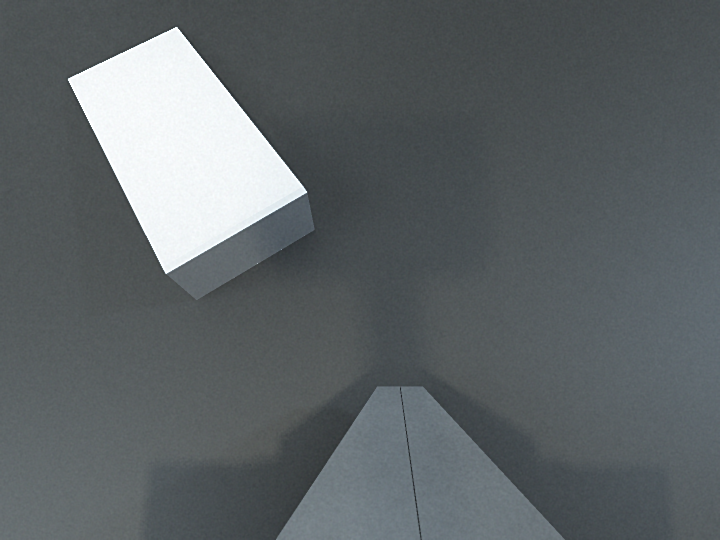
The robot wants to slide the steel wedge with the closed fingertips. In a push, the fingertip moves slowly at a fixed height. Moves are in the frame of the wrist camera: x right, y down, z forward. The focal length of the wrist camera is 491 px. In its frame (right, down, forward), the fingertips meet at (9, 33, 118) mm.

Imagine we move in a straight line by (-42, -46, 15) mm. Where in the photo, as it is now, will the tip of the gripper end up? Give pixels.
(239, 222)

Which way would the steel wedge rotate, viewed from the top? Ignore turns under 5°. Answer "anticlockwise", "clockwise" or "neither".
neither
